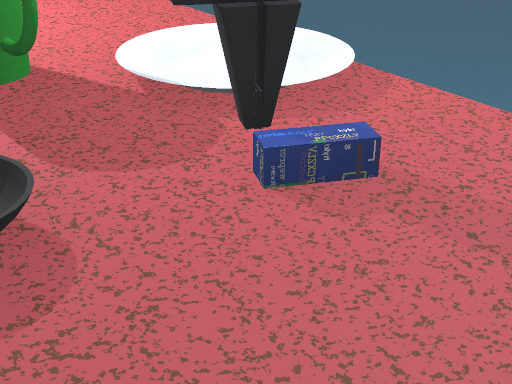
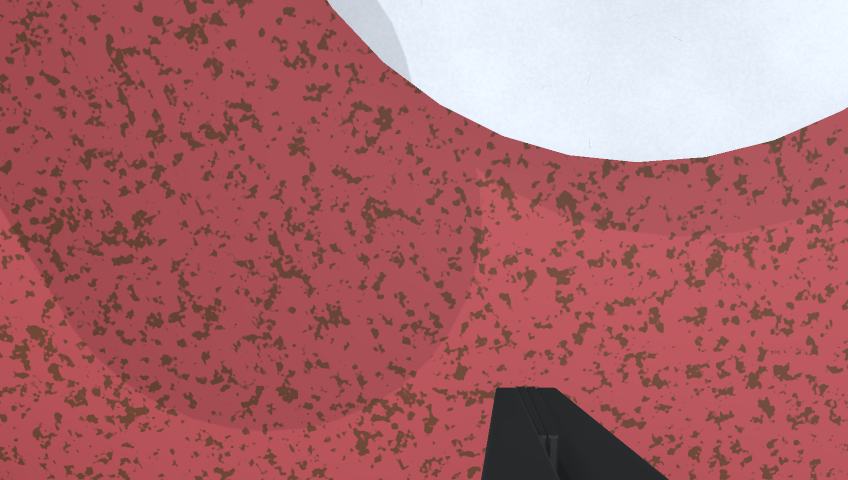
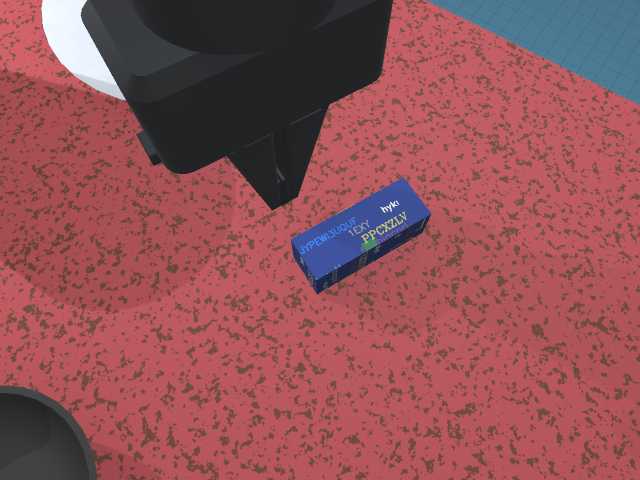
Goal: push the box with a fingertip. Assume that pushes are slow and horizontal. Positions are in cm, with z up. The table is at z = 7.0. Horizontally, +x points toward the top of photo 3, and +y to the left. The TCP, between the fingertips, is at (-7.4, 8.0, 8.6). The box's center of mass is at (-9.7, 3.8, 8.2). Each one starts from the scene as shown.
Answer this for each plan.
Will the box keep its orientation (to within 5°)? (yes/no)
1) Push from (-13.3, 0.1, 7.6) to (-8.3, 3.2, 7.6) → no
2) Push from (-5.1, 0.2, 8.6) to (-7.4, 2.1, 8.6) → yes
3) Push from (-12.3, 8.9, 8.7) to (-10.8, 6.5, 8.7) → yes
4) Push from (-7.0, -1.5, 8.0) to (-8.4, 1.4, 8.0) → yes
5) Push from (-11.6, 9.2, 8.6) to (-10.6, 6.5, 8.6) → yes
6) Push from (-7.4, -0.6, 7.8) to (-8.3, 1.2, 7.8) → yes
